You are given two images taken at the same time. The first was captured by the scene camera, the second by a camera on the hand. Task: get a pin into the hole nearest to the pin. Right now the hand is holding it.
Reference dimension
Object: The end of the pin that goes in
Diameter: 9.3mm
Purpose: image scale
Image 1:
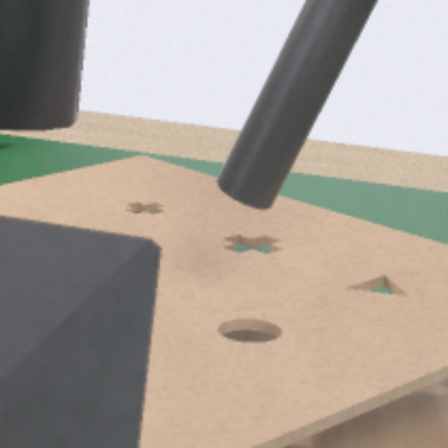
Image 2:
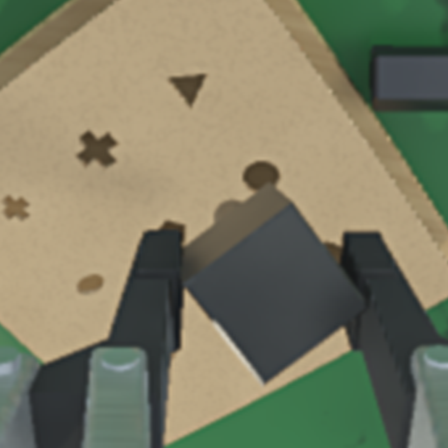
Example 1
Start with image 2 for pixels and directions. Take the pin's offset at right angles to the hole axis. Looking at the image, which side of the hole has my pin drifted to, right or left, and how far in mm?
Left, 7.6 mm

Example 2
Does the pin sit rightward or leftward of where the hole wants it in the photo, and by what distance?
Leftward, 7.6 mm

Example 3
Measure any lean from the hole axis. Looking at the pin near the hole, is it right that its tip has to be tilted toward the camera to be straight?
Yes

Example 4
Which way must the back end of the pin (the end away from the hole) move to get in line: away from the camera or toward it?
Away from the camera

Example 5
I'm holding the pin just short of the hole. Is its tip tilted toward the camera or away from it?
Away from the camera.

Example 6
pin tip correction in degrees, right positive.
6

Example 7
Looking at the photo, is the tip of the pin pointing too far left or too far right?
It's pointing too far left.
